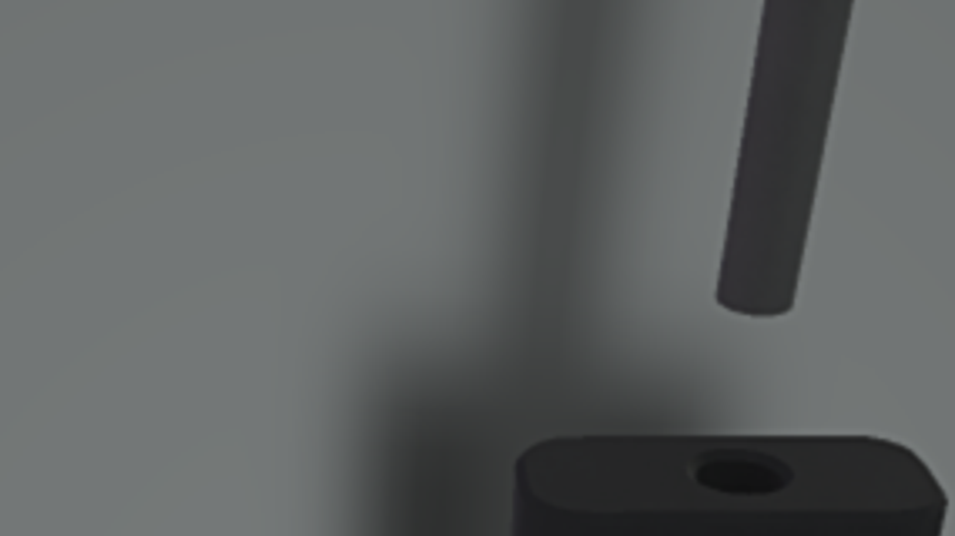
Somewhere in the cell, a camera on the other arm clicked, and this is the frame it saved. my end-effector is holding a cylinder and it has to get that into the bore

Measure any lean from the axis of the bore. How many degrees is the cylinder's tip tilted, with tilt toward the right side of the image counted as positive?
-2°
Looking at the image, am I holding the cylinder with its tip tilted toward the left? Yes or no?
Yes
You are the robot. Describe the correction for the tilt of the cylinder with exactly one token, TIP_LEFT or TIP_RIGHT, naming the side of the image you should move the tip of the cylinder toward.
TIP_RIGHT
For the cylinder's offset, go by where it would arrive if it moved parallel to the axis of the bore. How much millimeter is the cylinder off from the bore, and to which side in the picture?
0.9 mm to the left
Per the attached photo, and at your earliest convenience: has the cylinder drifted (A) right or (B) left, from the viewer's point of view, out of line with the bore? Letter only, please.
B
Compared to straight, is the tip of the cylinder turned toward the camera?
No
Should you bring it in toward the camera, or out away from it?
In toward the camera
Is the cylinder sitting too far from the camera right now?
Yes
